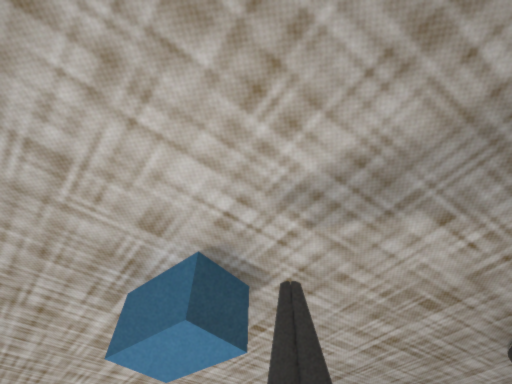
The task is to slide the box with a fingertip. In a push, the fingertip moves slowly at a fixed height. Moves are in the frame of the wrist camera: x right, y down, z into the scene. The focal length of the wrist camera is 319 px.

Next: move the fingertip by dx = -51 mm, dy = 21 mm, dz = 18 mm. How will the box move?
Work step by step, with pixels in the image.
The push goes from [289, 285] to [181, 318].
In the image, it goes mostly left.
The center of mass is at [181, 320]. Projected to the push's height, it's at [177, 342].
The push's line passes above the center of mass.
Pushing left, above the center of mass, turns it counterclockwise.
Answer: It slides, and turns counterclockwise by about 15° (seen from above).

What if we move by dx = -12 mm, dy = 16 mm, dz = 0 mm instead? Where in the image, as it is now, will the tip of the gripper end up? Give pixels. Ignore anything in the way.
[262, 323]

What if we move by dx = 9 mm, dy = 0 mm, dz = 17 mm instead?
[304, 275]

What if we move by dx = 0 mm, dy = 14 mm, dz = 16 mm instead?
[286, 305]

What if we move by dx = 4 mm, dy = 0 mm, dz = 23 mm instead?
[292, 272]
